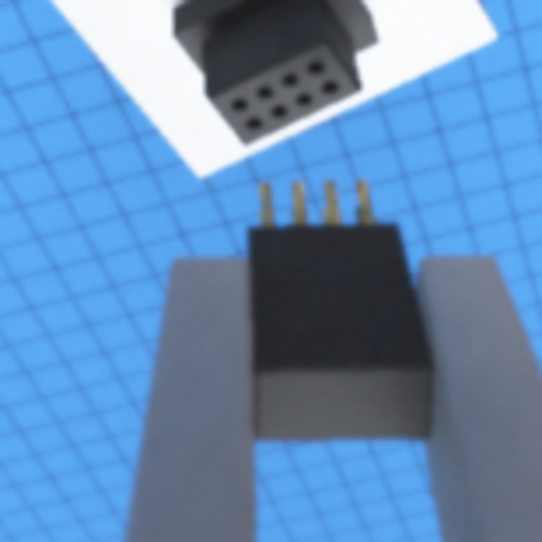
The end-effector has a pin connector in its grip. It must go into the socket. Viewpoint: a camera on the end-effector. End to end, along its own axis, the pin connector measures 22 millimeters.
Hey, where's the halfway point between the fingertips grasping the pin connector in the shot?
[331, 319]

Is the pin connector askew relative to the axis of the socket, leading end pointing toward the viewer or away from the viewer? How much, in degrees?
Away, 9.9°

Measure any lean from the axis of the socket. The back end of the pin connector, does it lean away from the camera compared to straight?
No

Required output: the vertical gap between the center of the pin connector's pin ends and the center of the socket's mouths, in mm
11 mm

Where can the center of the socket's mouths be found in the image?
[284, 96]

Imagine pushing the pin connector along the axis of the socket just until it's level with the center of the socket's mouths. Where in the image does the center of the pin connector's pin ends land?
[299, 108]

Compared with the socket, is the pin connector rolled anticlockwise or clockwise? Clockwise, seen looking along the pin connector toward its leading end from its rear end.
Clockwise

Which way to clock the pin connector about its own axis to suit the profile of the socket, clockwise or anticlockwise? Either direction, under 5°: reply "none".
Anticlockwise

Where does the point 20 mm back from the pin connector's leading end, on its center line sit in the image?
[340, 386]

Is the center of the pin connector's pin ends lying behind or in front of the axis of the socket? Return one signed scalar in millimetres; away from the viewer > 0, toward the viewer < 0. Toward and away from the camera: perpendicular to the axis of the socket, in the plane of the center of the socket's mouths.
2

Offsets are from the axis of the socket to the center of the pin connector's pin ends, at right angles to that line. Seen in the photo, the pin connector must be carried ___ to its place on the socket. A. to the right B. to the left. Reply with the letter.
B

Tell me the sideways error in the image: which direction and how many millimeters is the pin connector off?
Right, 1 mm
